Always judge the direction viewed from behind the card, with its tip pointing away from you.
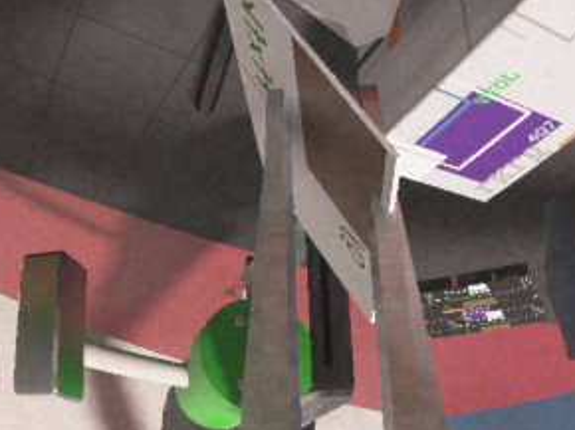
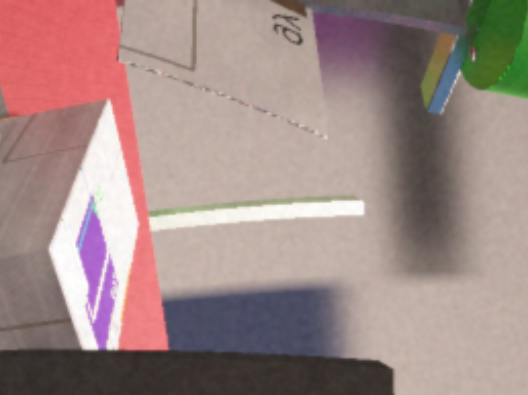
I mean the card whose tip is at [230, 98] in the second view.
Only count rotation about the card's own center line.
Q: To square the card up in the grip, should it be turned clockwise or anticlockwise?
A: clockwise
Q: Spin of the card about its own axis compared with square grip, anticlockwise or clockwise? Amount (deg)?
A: anticlockwise, 30 degrees
